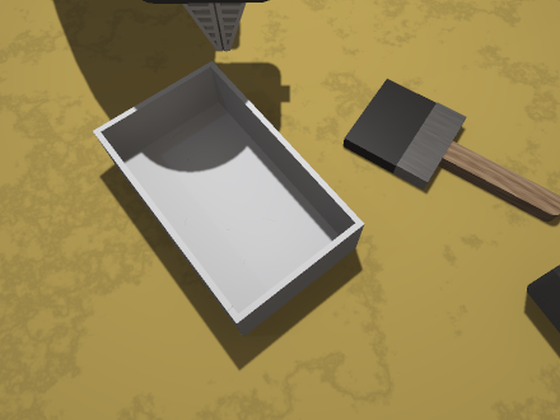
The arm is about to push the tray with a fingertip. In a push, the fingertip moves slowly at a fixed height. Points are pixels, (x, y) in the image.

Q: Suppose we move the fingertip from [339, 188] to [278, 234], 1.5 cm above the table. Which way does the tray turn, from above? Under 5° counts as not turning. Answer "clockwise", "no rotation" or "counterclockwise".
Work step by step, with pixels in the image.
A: In the image, it goes mostly left.
The center of mass is at [228, 195].
The push's line passes below the center of mass.
Pushing left, below the center of mass, turns it clockwise.
Answer: clockwise
